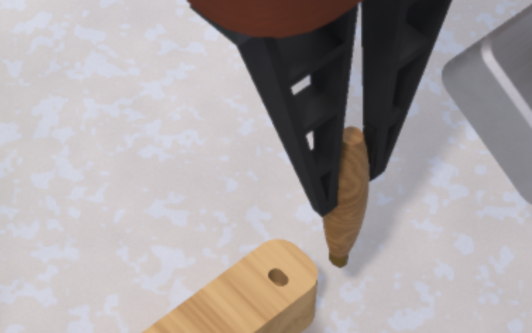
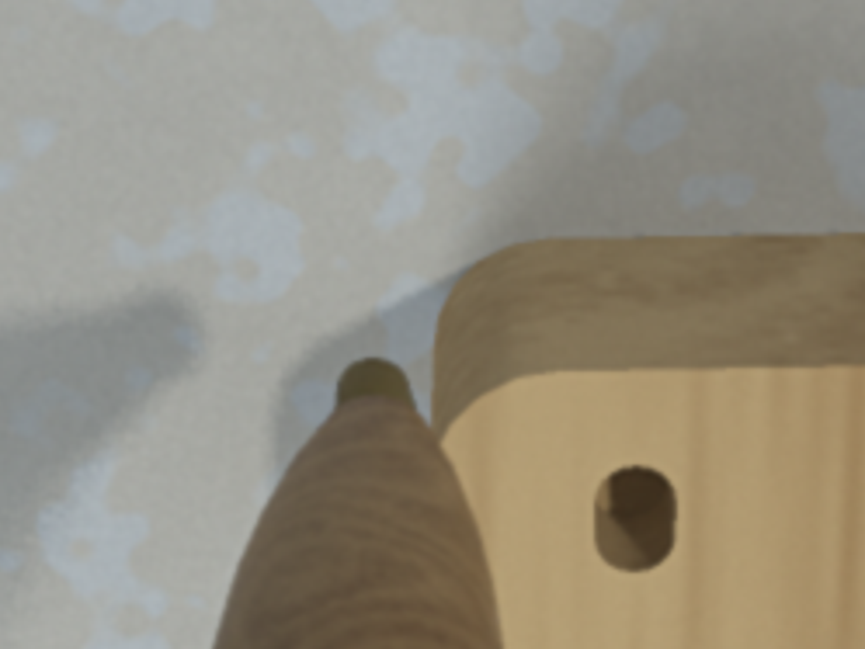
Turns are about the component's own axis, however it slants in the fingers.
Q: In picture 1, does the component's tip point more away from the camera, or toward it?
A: Away
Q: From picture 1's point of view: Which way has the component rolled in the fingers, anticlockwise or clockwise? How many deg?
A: Anticlockwise, 14 degrees
